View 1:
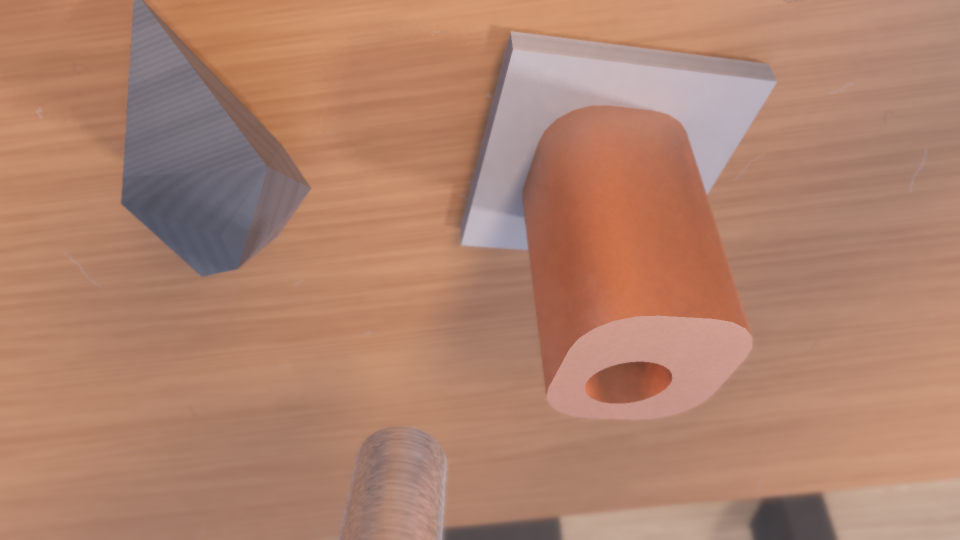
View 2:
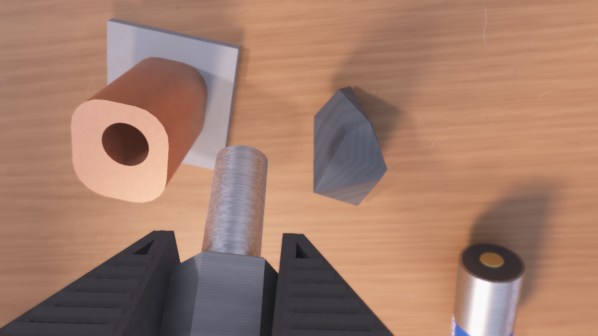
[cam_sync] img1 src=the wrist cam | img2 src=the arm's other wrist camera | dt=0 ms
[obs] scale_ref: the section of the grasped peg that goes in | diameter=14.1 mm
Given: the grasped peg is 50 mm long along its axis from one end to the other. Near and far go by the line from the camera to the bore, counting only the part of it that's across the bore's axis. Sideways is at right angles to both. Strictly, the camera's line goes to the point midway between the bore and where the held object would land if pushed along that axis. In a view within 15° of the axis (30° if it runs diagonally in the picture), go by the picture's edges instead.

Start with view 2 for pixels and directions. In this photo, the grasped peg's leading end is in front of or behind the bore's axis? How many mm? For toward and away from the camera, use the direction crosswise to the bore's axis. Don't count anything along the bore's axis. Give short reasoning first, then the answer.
View 2: tip at [242, 160], bore at [125, 144]
View 1: tip at [401, 462], bore at [628, 383]
Let g be the gap along the axis, d the offset away from view 2's camera, and s the offset to the right in view 2
s ≈ 29.3 mm
In view 2 it looks -16.7 mm out along the axis: 0.58 g + 0.8 d - 0.14 s = -16.7
In view 1 it looks 6.3 mm out along the axis: 0.89 g - 0.29 d - 0.35 s = 6.3
Solving: g = 10.9 mm, d = -23.6 mm
Answer: 23.6 mm in front
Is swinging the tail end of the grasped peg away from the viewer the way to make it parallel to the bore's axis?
No
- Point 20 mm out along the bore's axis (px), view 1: [651, 502]
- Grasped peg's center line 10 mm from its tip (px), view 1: [395, 508]
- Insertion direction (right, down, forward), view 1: [-0.06, -0.80, 0.60]
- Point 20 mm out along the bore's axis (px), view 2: [94, 177]
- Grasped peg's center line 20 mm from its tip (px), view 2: [234, 226]
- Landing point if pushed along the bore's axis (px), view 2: [249, 143]
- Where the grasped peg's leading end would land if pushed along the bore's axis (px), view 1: [402, 401]
